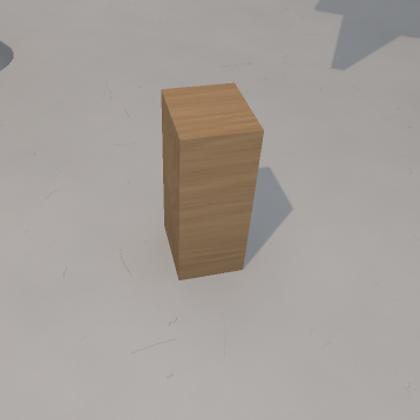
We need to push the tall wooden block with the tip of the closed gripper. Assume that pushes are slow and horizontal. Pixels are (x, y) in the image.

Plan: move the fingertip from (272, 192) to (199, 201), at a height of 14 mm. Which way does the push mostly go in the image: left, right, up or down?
left

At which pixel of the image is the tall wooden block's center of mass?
(205, 186)

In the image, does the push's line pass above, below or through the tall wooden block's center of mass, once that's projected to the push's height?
Above it

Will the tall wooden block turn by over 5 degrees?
Yes.
